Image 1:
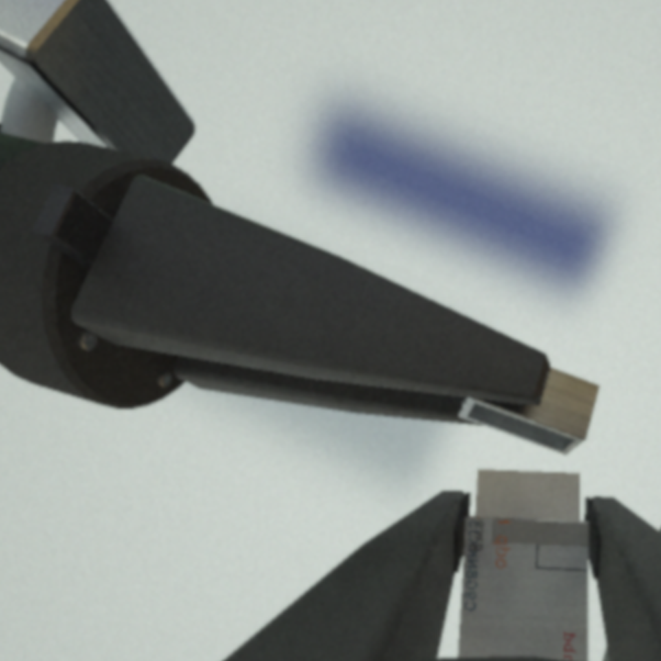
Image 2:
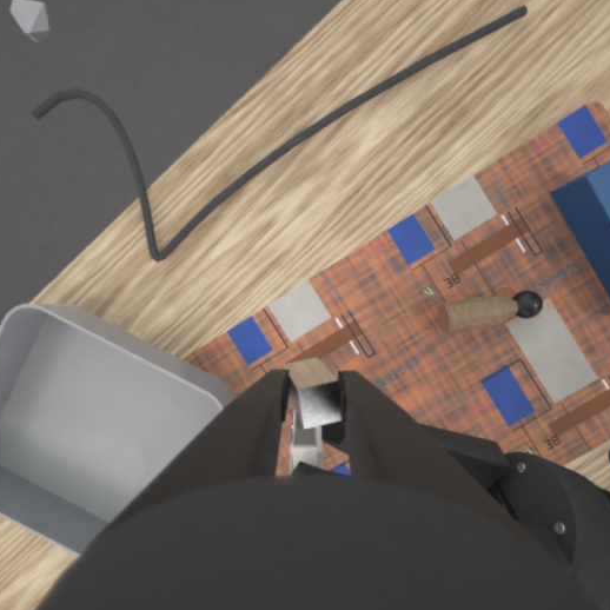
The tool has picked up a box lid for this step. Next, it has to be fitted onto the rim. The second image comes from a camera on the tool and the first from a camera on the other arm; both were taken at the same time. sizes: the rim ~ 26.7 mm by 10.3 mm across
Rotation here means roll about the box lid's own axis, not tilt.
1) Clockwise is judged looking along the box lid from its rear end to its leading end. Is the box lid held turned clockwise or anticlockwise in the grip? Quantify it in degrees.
13.8° anticlockwise
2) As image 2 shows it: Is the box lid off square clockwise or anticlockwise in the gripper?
Anticlockwise
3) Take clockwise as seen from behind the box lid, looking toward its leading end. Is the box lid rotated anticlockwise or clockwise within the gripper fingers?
Anticlockwise
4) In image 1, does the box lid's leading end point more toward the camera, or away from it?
Toward
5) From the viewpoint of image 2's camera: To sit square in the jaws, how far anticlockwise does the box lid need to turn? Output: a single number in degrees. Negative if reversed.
-13.8
